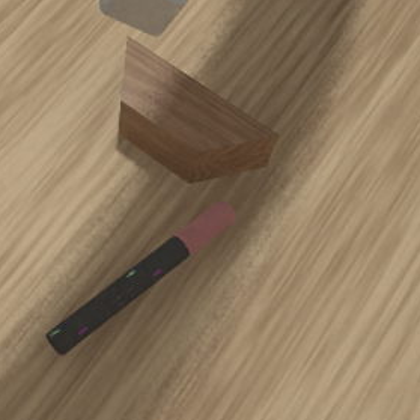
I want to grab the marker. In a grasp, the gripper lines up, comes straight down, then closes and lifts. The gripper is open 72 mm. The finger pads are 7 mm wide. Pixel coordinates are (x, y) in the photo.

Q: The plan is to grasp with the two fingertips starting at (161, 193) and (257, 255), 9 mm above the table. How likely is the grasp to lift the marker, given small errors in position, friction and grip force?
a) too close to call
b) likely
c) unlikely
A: a
